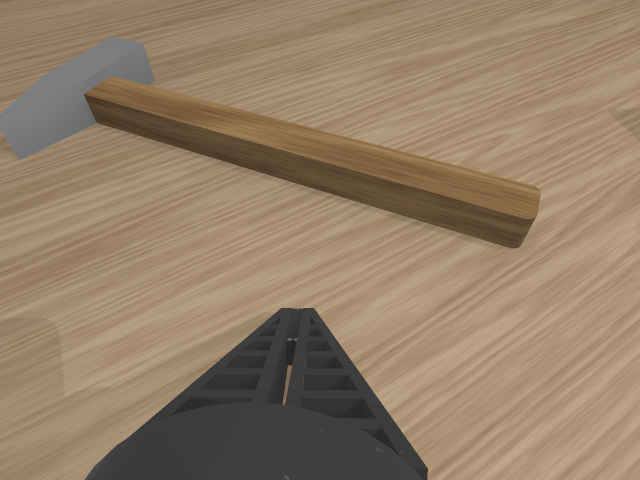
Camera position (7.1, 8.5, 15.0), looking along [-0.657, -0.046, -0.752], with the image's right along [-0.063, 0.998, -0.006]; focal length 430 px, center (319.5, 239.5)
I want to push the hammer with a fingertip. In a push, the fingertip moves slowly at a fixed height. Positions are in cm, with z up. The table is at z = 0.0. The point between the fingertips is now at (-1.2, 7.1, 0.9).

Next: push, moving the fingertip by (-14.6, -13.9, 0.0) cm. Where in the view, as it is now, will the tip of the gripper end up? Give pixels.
(95, 100)

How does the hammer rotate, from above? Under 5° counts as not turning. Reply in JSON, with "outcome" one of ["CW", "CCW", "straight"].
{"outcome": "straight"}
